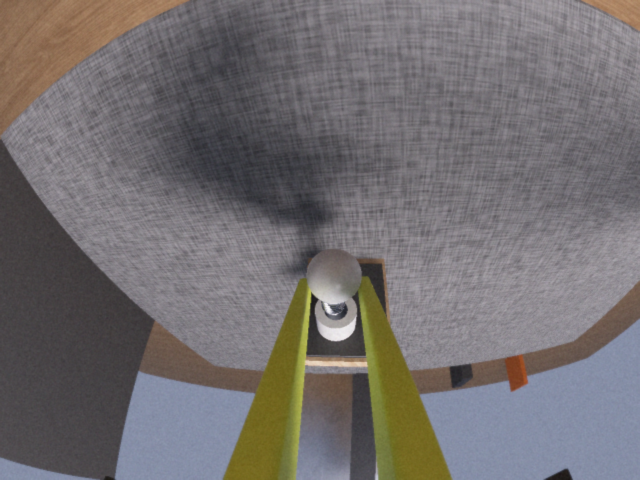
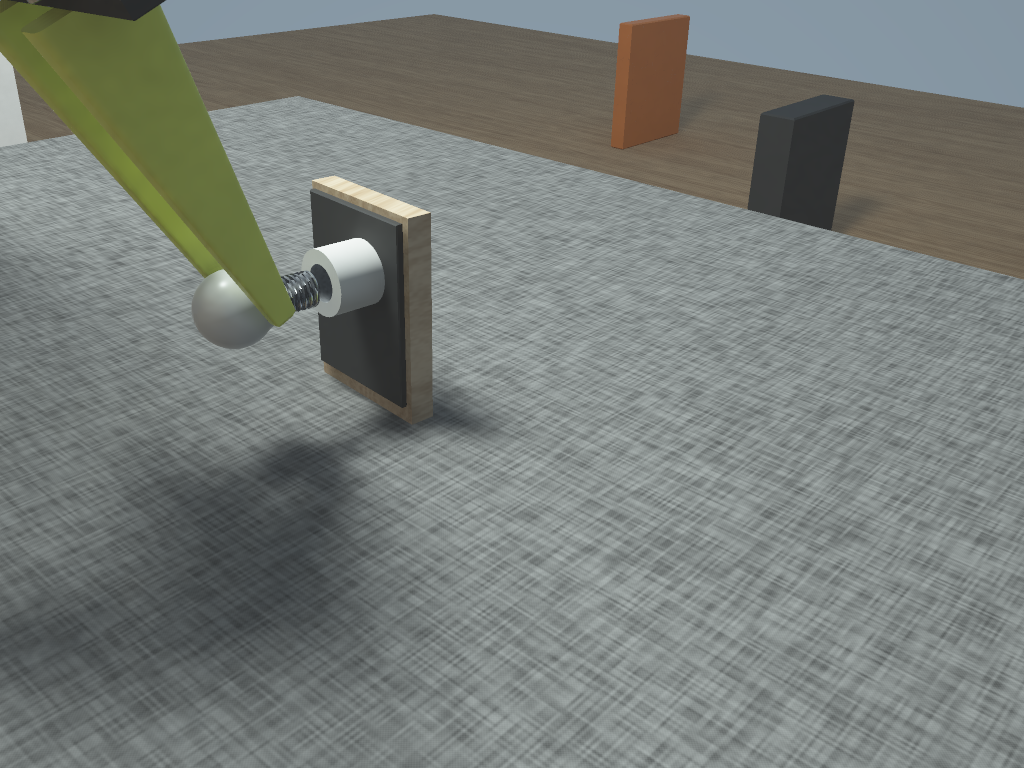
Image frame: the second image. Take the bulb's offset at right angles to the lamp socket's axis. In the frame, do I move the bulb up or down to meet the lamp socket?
up

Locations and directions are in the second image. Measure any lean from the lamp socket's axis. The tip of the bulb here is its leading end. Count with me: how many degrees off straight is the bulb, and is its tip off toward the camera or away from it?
2 degrees, toward the camera.

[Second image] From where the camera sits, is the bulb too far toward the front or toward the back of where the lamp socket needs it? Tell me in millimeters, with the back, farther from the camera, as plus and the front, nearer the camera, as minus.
-1.6 mm

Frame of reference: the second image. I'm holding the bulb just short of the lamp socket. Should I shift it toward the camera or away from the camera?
I should shift it away from the camera.

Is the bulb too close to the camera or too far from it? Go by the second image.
Too close
